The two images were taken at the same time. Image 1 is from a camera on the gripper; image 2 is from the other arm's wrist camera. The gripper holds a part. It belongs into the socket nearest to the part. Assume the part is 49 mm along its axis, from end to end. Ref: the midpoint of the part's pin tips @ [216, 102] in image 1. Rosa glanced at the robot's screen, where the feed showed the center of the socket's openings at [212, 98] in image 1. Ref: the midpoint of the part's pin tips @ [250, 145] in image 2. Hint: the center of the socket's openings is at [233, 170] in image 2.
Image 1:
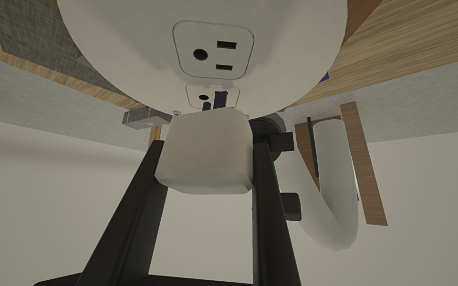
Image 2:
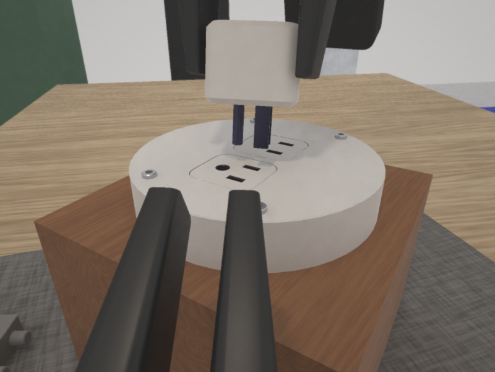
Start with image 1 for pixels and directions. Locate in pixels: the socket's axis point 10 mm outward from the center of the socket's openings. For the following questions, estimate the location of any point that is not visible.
[212, 112]

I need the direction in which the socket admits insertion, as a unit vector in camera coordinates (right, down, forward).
[0.01, -0.95, 0.31]

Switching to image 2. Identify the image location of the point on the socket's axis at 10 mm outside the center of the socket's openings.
[233, 148]

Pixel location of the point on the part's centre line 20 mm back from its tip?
[252, 98]

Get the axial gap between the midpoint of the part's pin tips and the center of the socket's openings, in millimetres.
8.7

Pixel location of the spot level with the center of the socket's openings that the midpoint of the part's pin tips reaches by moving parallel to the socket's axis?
[250, 163]

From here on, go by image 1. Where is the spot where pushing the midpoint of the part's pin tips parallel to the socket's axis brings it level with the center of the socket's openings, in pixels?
[217, 89]

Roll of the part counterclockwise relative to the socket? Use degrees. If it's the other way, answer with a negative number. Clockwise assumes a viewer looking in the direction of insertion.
24

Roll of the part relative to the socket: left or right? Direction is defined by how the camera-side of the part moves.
left

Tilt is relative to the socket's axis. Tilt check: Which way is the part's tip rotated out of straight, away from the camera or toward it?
The tip is rotated 12° away from the camera.

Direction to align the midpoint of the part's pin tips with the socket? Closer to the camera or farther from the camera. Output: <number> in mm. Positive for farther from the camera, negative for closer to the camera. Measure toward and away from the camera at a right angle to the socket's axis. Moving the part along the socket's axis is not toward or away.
10.0

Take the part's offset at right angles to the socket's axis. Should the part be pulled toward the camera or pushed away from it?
pushed

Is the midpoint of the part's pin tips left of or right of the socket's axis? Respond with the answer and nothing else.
right

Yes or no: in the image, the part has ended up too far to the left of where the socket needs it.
No

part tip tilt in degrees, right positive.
4

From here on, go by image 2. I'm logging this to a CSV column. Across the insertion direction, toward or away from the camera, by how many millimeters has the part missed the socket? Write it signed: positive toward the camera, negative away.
-7.1

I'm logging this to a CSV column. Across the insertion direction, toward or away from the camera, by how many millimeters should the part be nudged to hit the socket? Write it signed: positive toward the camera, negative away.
7.1

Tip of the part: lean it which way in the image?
Right

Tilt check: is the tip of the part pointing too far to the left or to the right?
left
